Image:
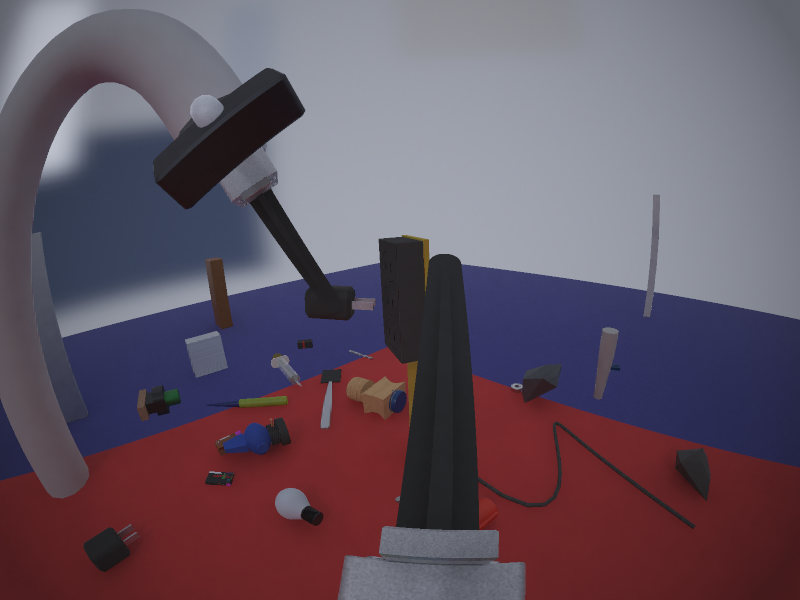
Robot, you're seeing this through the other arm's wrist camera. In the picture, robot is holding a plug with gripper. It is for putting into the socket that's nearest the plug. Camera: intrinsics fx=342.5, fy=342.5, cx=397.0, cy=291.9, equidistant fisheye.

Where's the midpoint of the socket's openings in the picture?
(390, 301)

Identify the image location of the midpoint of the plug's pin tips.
(374, 304)

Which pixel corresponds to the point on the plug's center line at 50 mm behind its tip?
(315, 301)

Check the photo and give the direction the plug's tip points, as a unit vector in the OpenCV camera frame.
[1.00, 0.05, -0.03]

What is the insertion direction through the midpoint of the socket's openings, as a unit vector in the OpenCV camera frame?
[0.94, -0.13, 0.31]

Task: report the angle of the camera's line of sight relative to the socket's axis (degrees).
73°

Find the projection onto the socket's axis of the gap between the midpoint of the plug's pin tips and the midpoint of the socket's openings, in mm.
14 mm

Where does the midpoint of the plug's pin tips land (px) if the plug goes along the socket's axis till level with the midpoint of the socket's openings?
(390, 302)

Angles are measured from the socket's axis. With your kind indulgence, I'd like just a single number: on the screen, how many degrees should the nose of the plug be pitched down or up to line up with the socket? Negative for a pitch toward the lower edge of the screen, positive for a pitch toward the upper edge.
+11°

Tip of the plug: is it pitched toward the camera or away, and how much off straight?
Toward, 20°

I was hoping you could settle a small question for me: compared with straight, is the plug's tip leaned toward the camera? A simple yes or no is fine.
Yes

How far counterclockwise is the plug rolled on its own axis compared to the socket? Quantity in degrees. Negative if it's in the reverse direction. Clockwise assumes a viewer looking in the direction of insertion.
2

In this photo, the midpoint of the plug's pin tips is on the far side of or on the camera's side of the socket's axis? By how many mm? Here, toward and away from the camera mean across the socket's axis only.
Hard to tell from this view: probably between 6 mm to the camera's side and 7 mm to the far side. A closer look or another angle would help.

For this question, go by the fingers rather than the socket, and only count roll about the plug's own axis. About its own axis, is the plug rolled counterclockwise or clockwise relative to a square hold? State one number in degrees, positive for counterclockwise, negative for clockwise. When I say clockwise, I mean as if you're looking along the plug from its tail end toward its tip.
-1

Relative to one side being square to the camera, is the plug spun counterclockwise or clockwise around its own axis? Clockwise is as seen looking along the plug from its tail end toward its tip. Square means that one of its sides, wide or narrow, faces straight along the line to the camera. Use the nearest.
Clockwise
